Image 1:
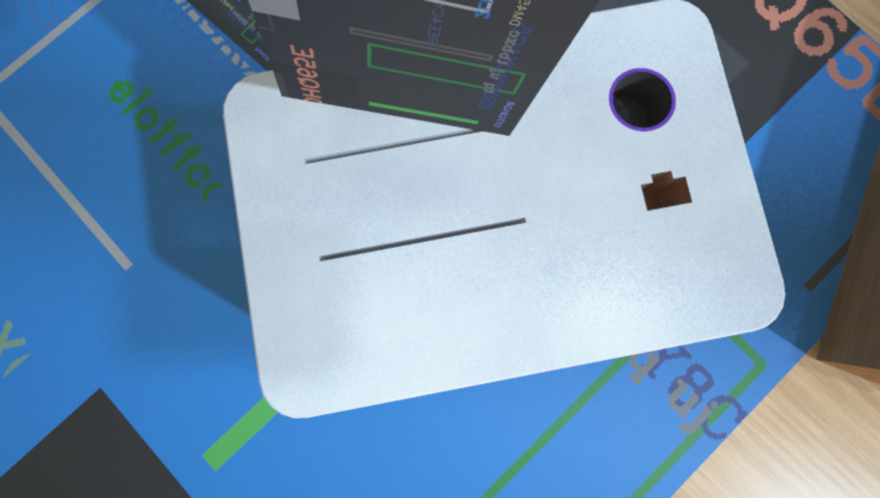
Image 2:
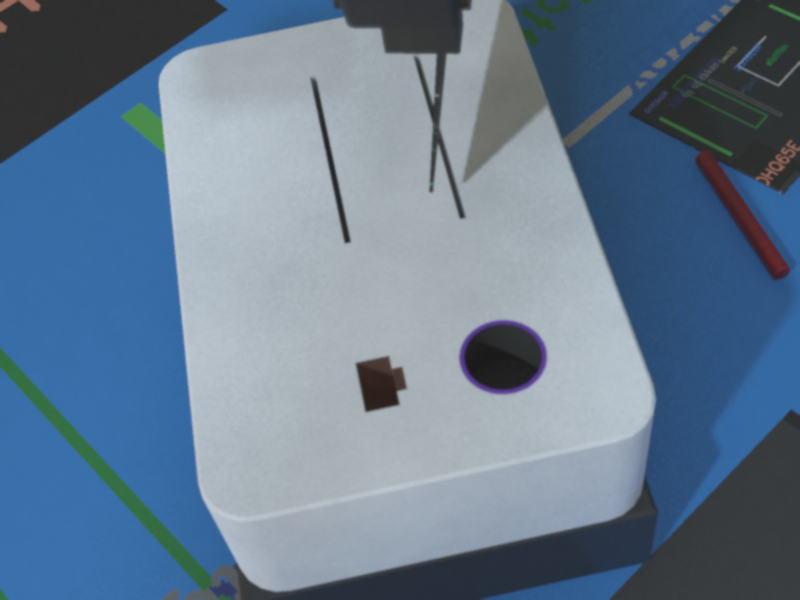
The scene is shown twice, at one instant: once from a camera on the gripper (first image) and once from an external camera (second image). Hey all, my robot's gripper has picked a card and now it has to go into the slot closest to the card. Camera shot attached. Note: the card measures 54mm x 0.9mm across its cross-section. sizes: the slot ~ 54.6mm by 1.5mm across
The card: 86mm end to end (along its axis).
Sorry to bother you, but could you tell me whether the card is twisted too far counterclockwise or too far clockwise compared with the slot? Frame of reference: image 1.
Clockwise
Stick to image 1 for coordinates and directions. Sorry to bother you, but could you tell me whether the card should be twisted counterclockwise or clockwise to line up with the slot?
Counterclockwise
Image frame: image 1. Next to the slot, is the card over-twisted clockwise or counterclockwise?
clockwise
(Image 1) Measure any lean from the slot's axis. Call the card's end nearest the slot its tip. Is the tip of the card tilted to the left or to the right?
The tip is tilted to the left.
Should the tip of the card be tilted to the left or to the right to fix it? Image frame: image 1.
The tip should be tilted to the right.
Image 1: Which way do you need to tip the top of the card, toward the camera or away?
toward
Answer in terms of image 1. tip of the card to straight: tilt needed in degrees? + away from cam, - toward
+3.6°
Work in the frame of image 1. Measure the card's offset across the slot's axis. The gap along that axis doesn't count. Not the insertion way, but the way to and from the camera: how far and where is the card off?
2 mm too far from the camera
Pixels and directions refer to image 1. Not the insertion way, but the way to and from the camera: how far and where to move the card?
2 mm closer to the camera
